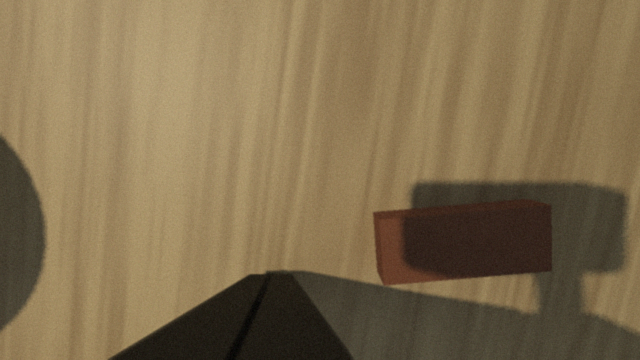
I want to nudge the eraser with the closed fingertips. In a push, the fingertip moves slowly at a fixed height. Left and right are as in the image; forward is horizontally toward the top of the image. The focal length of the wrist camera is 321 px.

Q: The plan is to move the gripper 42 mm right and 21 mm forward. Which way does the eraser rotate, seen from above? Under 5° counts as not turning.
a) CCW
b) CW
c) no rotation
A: b

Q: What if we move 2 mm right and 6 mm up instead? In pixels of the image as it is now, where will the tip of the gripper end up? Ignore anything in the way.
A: (275, 293)
